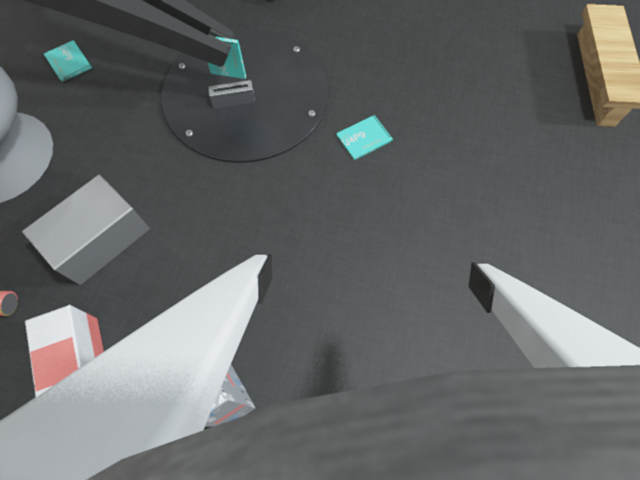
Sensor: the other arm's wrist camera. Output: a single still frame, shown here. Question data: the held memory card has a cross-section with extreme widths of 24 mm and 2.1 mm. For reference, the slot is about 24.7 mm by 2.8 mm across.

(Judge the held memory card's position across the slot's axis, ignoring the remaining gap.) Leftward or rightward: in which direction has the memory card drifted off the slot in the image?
Rightward
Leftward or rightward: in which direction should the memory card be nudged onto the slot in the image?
Leftward
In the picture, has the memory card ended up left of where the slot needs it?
No
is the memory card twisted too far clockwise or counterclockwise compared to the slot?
clockwise
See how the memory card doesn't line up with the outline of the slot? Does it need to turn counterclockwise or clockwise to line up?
counterclockwise
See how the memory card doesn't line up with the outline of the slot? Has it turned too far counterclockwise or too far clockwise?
clockwise
